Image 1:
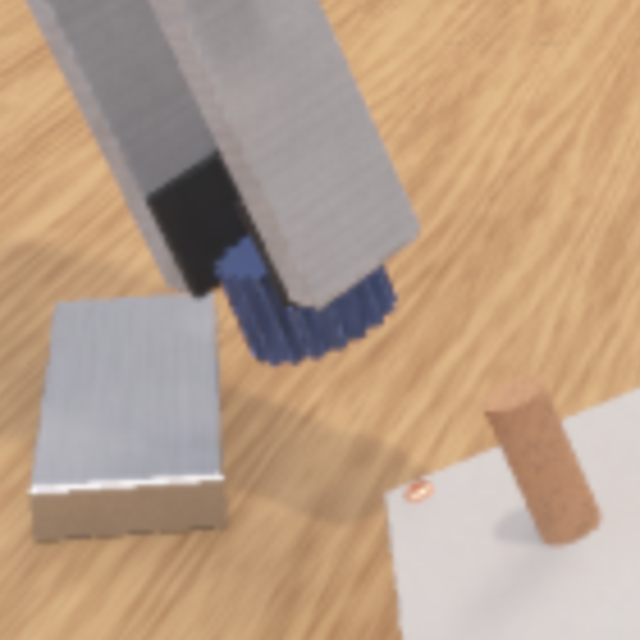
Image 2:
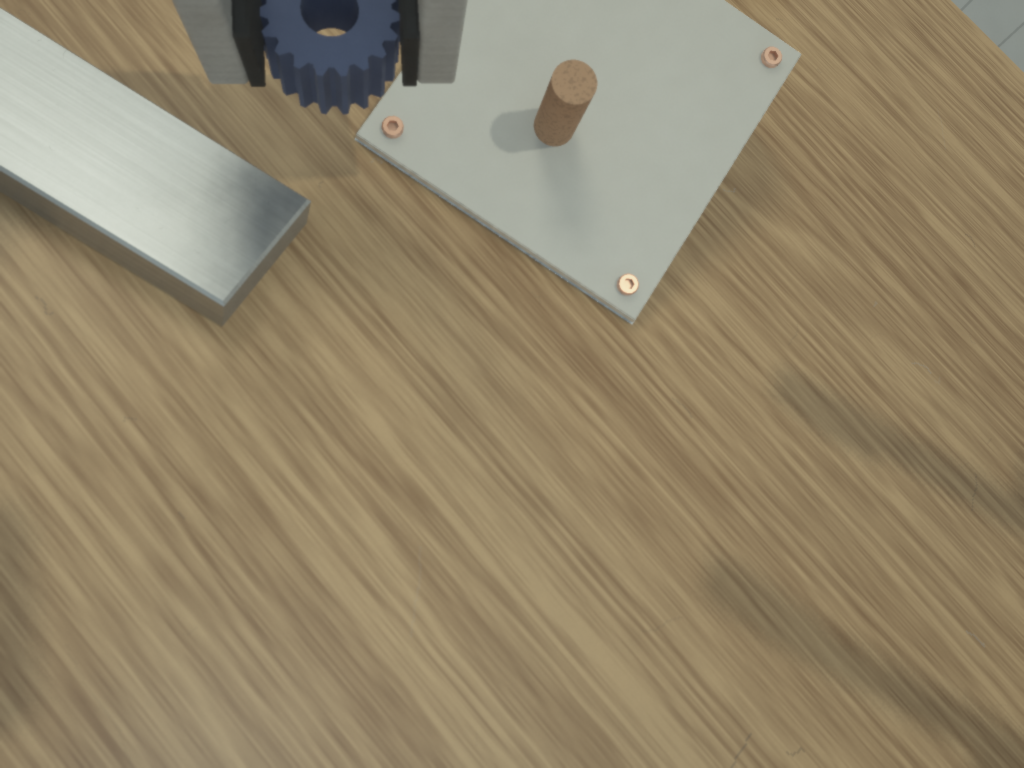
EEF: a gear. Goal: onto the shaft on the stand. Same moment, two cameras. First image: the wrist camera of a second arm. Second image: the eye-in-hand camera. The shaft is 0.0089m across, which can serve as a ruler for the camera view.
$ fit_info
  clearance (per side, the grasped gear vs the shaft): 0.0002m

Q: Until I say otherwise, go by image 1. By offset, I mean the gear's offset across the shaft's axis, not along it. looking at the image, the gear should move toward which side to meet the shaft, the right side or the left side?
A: the right side

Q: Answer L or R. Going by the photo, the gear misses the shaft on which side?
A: L

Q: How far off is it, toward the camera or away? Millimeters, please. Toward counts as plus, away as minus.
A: -40 mm

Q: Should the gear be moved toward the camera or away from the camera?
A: toward the camera

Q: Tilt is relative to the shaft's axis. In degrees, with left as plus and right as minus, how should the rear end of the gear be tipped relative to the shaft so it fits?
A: +2°

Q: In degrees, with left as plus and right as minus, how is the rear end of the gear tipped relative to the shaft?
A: -2°
